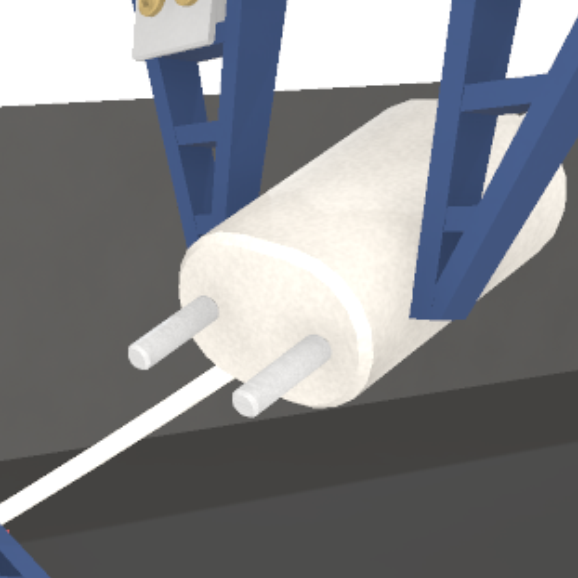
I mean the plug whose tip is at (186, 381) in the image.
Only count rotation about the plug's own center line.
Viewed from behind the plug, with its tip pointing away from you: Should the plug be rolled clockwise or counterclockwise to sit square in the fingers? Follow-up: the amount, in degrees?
15° clockwise
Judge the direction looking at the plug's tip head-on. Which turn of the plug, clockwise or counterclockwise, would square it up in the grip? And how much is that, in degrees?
15° counterclockwise
